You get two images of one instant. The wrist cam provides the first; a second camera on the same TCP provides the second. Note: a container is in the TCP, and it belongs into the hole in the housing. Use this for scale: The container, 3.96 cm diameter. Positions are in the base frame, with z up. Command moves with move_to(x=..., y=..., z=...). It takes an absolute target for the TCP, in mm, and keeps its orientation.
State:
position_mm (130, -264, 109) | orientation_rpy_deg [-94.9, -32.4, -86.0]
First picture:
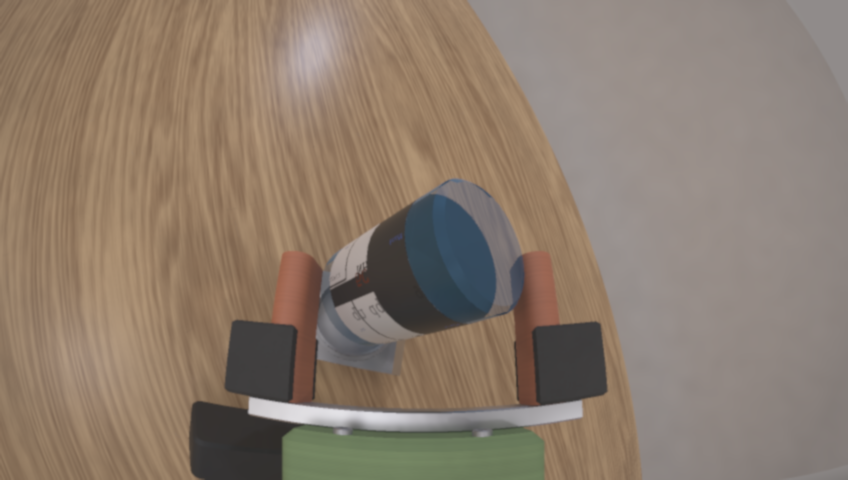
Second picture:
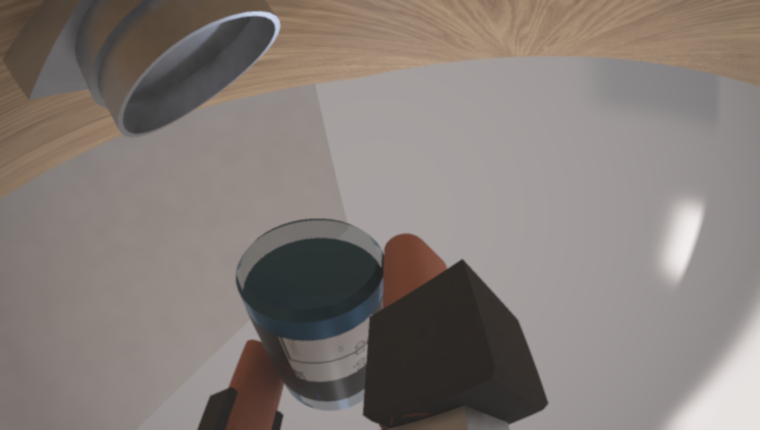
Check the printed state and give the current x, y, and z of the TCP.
(130, -264, 109)
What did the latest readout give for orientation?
[-94.9, -32.4, -86.0]
